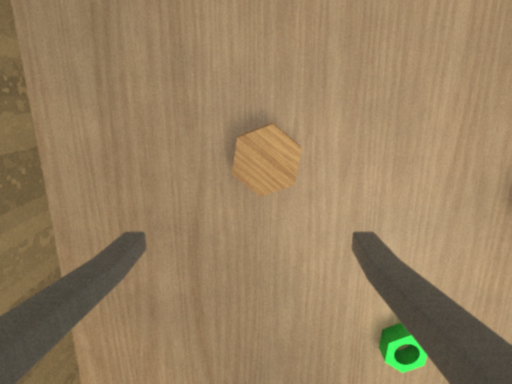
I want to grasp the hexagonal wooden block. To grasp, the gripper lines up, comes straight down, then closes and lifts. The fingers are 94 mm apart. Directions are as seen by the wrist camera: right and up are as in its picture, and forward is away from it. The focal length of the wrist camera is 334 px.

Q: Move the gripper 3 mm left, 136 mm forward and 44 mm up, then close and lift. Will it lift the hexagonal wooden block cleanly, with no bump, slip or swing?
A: Yes.

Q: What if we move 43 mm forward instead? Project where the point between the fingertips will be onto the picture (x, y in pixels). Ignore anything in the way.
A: (249, 230)

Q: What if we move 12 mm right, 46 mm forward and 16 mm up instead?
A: (269, 202)
